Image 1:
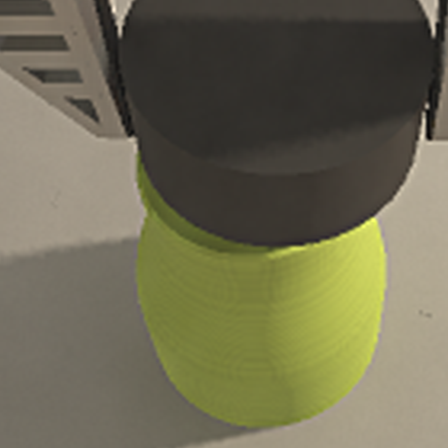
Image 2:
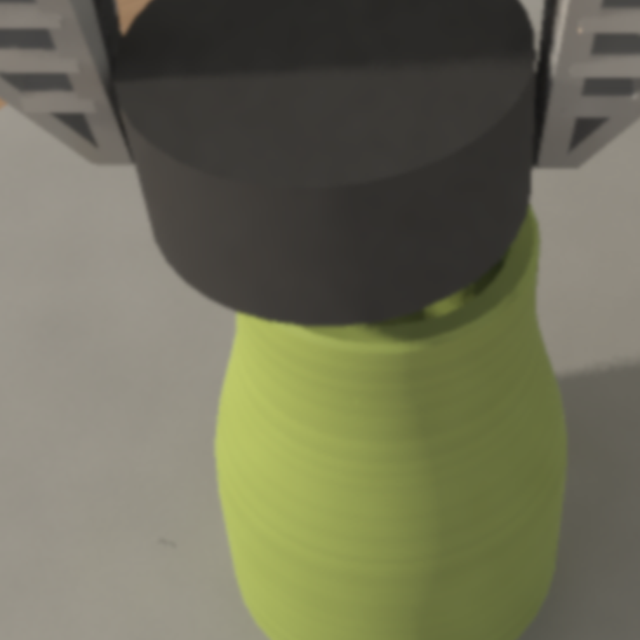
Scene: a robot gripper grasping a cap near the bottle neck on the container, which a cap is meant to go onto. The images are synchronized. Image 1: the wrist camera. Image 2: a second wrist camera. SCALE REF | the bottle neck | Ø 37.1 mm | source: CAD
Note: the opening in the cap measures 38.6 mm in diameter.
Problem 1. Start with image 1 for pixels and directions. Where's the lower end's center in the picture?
(278, 125)
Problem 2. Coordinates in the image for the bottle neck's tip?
(250, 156)
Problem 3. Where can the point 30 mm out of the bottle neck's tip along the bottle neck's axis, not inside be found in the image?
(238, 36)
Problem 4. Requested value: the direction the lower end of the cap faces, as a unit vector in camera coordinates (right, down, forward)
[-0.05, 0.54, 0.84]
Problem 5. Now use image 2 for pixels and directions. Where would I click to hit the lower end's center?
(340, 184)
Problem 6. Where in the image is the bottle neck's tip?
(383, 230)
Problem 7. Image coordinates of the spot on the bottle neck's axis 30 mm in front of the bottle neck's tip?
(375, 18)
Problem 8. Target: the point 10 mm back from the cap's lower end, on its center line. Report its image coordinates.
(332, 117)
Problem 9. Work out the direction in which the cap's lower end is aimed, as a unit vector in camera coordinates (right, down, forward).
[0.04, 0.72, 0.70]
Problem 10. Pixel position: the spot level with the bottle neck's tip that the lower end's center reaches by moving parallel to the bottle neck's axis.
(343, 234)
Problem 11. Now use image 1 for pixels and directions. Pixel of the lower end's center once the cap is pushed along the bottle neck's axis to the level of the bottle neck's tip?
(279, 153)
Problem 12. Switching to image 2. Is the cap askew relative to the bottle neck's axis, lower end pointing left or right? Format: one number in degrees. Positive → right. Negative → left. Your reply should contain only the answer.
2
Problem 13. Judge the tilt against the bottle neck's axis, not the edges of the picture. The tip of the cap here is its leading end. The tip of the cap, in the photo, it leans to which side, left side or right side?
right
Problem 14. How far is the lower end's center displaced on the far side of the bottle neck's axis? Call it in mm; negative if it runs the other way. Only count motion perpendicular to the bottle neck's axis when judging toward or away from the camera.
-0.4
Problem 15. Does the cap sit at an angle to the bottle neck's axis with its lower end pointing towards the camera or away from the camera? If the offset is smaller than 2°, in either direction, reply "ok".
ok
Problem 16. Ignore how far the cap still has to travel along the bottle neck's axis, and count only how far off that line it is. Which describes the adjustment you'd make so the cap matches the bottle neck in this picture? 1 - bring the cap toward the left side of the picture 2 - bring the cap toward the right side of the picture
2
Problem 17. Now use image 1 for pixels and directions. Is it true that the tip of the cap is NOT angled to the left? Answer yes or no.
no
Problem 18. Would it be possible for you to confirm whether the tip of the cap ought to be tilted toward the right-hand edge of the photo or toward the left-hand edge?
It ought to be tilted toward the right-hand edge.
